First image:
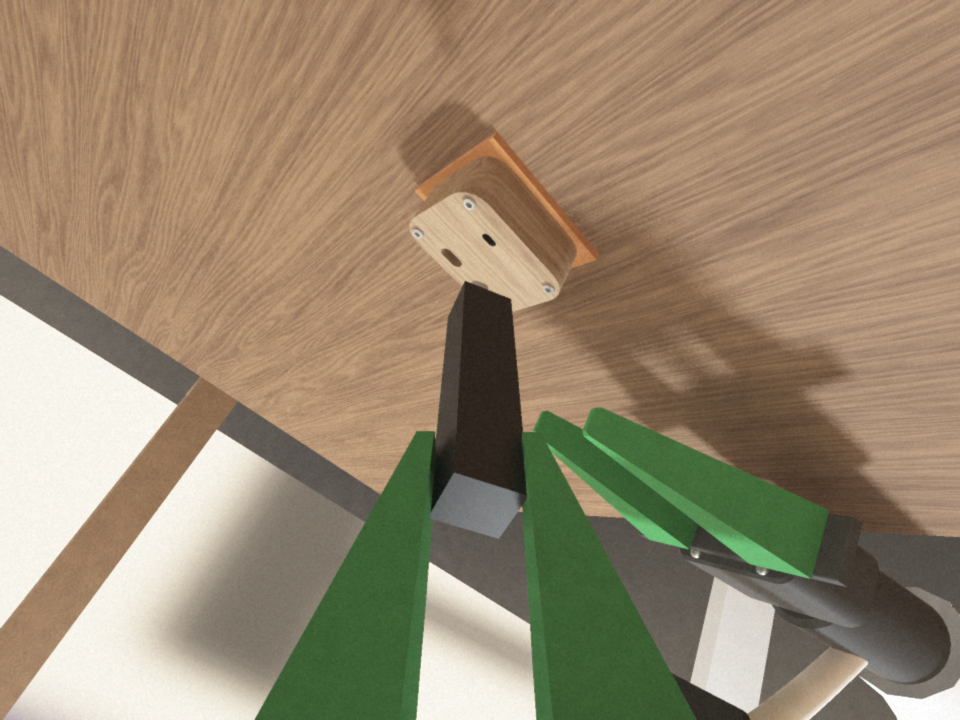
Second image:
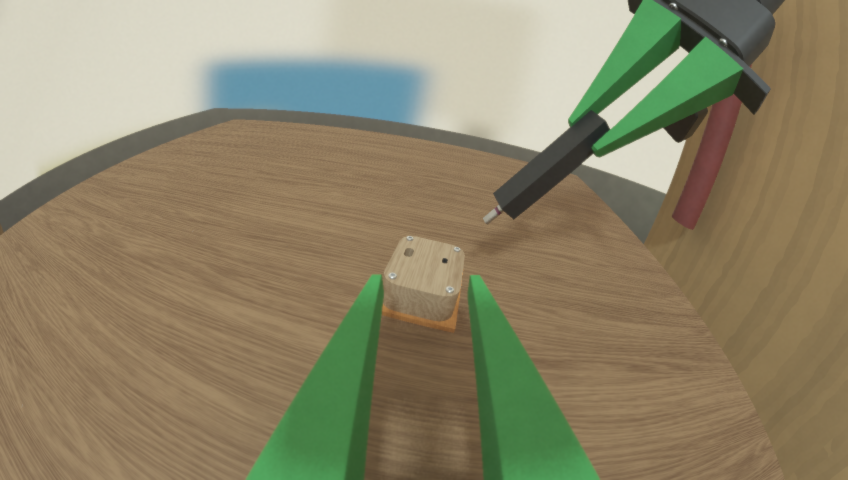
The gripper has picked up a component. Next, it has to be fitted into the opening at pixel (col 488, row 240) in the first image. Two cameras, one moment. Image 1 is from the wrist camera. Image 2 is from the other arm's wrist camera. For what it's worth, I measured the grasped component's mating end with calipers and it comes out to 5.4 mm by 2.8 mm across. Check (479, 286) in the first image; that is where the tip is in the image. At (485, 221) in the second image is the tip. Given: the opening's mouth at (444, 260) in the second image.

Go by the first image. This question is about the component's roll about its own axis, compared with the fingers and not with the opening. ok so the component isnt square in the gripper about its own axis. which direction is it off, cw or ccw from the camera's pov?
cw
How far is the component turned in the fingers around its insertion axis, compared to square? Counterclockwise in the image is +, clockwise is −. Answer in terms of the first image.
-23°
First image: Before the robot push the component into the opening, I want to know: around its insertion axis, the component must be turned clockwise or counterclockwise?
Clockwise
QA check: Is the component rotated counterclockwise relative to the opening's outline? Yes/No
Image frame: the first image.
Yes
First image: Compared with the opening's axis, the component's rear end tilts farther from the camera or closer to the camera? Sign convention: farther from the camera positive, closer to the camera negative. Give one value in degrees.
-32
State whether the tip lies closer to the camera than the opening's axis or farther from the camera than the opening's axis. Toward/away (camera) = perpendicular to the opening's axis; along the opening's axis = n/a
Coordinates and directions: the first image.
Closer
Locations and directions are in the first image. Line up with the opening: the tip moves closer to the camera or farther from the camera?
Farther
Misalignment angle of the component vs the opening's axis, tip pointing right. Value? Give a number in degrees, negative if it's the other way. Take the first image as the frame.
-12
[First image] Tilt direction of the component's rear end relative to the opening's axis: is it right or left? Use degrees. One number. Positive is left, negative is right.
-12
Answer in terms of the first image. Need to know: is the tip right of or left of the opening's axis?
Right
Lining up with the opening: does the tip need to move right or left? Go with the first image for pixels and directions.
Left
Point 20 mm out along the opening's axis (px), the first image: (464, 282)
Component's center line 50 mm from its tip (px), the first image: (478, 388)
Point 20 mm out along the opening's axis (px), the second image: (451, 231)
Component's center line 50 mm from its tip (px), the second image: (555, 162)
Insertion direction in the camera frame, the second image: [-0.16, 0.85, 0.50]
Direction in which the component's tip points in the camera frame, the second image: [-0.68, 0.59, 0.44]
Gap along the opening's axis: 29.6 mm
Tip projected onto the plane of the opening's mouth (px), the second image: (472, 264)
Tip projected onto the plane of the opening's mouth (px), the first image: (517, 218)
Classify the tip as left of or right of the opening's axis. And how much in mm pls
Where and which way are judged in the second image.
Right, 16.6 mm
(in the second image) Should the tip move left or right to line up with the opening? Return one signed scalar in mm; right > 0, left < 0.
-16.6
